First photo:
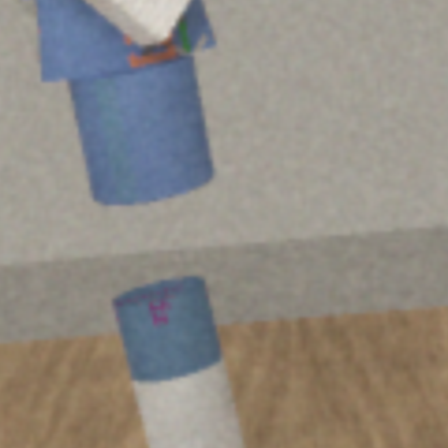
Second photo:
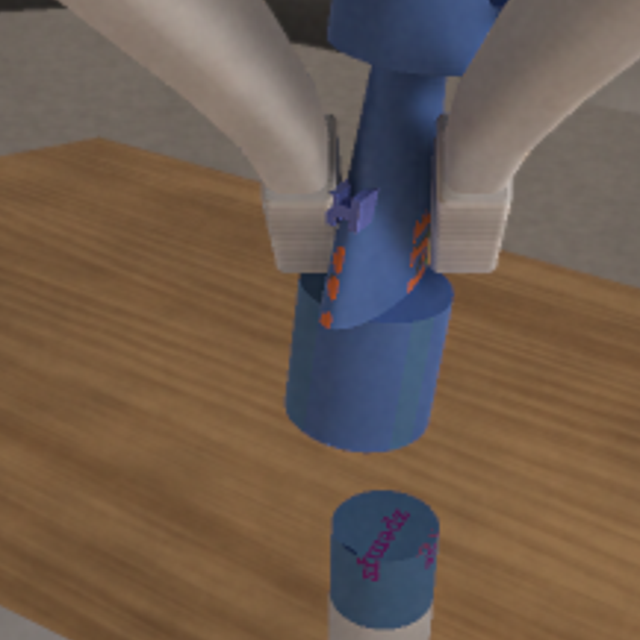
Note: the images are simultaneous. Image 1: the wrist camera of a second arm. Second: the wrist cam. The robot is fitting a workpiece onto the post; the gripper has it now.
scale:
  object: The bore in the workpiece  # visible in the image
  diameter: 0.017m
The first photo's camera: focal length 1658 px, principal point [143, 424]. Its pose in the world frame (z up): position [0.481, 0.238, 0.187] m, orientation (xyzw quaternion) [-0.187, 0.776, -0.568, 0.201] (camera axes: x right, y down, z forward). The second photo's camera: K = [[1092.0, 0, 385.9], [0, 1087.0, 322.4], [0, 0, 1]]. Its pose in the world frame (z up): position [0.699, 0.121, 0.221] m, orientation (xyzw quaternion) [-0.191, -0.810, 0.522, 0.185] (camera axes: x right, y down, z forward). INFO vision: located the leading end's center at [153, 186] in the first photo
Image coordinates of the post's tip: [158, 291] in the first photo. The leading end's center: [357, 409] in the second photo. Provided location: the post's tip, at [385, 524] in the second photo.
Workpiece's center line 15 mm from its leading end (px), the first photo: [136, 98]
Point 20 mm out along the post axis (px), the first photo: [130, 173]
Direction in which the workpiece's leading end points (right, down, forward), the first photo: [0.19, 0.91, 0.36]
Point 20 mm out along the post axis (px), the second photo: [392, 411]
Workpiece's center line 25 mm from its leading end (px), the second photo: [381, 254]
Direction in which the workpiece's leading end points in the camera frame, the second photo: [-0.14, 0.86, 0.50]
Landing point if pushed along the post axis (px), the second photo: [353, 496]
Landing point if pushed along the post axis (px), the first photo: [175, 278]

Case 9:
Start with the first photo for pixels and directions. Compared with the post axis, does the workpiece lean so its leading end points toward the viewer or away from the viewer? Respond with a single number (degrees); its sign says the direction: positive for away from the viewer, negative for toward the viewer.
+5

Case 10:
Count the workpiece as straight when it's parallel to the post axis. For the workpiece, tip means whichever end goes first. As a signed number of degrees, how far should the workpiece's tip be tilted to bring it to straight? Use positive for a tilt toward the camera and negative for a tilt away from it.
+5°

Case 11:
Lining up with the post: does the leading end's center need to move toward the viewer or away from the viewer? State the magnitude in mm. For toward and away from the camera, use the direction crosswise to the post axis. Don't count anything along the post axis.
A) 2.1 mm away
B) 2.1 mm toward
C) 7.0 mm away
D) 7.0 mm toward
D

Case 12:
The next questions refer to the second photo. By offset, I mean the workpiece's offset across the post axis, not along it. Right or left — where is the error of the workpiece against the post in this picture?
Left

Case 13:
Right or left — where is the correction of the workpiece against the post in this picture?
Right

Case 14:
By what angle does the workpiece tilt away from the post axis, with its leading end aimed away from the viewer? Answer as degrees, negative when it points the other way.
0

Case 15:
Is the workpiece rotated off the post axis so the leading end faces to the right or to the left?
Left

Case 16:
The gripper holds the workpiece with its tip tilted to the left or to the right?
The tip is tilted to the left.
